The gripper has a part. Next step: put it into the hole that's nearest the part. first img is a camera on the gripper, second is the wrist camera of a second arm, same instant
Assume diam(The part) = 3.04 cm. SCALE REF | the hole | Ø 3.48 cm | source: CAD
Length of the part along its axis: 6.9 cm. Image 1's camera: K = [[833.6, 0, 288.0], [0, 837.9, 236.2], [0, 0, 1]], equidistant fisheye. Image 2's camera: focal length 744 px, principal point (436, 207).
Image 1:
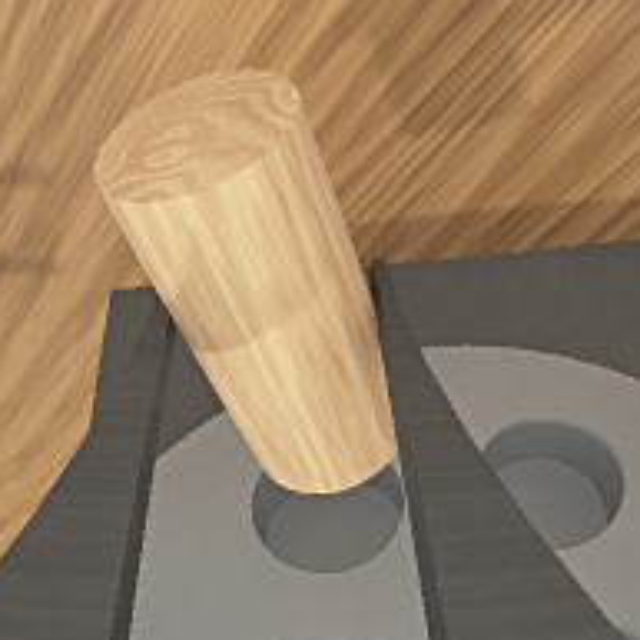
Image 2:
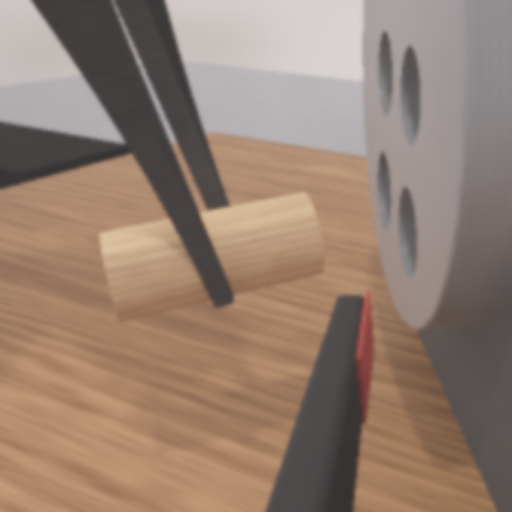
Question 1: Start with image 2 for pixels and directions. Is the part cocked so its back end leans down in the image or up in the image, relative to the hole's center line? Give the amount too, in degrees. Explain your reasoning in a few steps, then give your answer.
Leading end at (312, 233)
50 mm back along its center line: (169, 264)
If it were straight, that would be at (167, 241)
The difference has a component of 23.7 px down in the image
At about 2.91 px/mm, that's 23.7 / 2.91 = 8.1 mm
Its back end leans asin(8.1 / 50) = 9° that way, so its leading end points up in the image
Answer: Down, 9°
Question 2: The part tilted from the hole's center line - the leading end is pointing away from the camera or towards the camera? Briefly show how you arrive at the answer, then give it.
If it were straight, the part would be seen about 86° from end-on
It's seen about 79° from end-on
Its back end leans 86 - 79 = 7° towards the camera, so its leading end points away from the camera
Answer: Away
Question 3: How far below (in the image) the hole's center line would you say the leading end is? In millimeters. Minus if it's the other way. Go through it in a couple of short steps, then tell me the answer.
Leading end at (312, 233), hole at (407, 232)
Gap along the axis ≈ 34.6 mm
Pushed straight in, it lands at (405, 228)
Its miss has a component of 4.7 px up in the image
Scale that way ≈ 2.68 px/mm
Offset = 4.7 / 2.68 = 1.8 mm
Answer: -1.8
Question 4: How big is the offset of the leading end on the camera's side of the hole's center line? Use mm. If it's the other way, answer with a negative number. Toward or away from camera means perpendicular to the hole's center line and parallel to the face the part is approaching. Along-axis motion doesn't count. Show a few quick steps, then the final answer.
Image 2: leading end at (312, 233), hole at (407, 232)
Image 1: leading end at (330, 425), hole at (327, 502)
Let g be the gap along the axis, d the offset away from image 2's camera, and s the offset downward in image 2
s ≈ -1.8 mm
In image 2 it looks 34.6 mm out along the axis: 0.98 g + 0.19 d = 34.6
In image 1 it looks 3.7 mm across the axis (right is positive): 0.98 d - 0.21 s = 3.7
Solving: g = 34.6 mm, d = 3.4 mm
Answer: -3.4
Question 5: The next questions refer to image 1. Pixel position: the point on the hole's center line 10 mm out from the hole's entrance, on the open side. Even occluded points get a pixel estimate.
(323, 482)
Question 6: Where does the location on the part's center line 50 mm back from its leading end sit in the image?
(239, 230)
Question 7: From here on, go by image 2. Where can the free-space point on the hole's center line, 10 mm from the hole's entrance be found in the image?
(380, 234)
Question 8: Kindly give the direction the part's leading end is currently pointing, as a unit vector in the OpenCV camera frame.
[0.91, -0.20, 0.36]
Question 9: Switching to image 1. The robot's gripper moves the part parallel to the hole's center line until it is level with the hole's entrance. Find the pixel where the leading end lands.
(344, 502)
